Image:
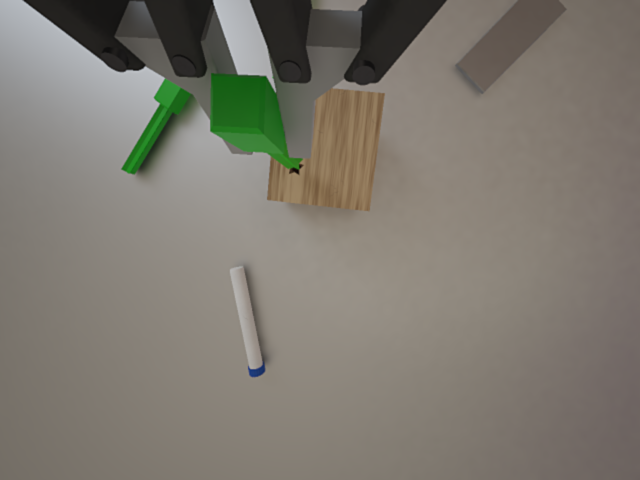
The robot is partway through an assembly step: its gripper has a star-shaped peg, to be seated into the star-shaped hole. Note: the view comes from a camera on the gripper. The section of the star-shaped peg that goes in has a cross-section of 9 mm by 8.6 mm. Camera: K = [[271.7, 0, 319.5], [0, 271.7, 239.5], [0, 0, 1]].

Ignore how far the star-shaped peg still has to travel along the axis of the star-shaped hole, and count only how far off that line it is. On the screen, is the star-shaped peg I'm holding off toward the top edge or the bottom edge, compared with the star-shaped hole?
top
